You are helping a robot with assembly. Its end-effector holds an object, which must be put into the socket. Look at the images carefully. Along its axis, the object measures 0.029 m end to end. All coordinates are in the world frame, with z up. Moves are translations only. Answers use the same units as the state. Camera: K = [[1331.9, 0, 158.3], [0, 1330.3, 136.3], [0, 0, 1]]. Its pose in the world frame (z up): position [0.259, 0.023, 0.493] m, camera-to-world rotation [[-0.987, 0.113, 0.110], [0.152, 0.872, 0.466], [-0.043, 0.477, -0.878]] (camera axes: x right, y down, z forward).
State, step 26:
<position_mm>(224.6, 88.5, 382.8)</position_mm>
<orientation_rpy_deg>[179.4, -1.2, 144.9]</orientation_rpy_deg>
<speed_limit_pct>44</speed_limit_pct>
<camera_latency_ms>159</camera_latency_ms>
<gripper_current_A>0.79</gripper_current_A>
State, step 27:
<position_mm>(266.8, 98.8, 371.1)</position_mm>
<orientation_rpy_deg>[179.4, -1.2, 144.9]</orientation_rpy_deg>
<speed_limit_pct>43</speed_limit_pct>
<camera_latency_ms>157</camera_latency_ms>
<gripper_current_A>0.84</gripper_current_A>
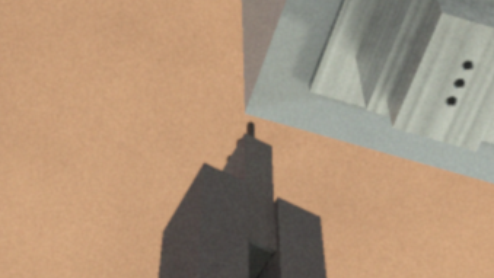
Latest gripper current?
0.84 A
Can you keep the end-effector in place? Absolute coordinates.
(266.8, 98.8, 371.1)
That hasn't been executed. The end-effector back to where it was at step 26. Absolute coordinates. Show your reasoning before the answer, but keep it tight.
Now at (266.8, 98.8, 371.1)
Move by (-42.2, -10.3, 11.7)
x: 266.8 - 42.2 = 224.6
y: 98.8 - 10.3 = 88.5
z: 371.1 + 11.7 = 382.8
So: (224.6, 88.5, 382.8)
